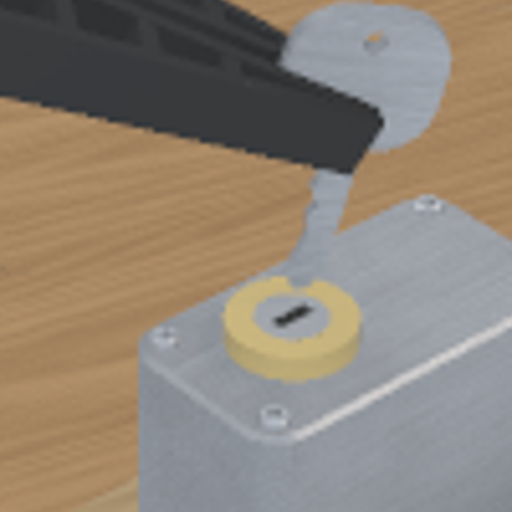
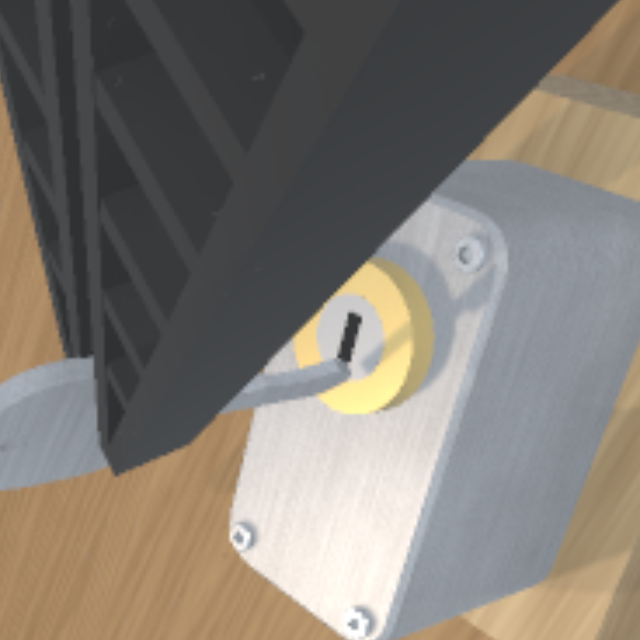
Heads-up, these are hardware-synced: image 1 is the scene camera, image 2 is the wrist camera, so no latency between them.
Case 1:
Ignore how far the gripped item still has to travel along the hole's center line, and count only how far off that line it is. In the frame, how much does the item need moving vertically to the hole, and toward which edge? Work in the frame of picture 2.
4.9 mm, toward the top edge

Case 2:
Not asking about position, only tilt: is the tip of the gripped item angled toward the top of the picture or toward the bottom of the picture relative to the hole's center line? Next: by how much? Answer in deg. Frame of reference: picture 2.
1° up

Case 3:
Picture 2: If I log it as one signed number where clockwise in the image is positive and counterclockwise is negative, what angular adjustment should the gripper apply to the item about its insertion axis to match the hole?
-32°

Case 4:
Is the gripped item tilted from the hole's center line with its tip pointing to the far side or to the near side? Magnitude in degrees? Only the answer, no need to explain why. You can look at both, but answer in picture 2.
12° to the near side

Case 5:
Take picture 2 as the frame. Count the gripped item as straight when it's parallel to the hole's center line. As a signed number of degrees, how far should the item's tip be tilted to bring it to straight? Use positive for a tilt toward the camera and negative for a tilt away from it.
-12°
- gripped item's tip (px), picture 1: [296, 284]
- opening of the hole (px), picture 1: [292, 316]
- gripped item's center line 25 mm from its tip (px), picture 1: [332, 169]
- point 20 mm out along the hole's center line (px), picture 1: [295, 219]
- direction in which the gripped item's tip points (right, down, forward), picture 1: [-0.21, 0.76, 0.62]
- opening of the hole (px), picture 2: [349, 337]
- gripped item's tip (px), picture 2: [345, 372]
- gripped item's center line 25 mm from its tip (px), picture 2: [196, 399]
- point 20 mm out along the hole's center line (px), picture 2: [252, 351]
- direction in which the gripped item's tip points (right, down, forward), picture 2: [0.89, -0.18, 0.41]
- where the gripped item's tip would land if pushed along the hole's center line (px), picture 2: [359, 369]
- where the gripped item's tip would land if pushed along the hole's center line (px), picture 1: [295, 298]
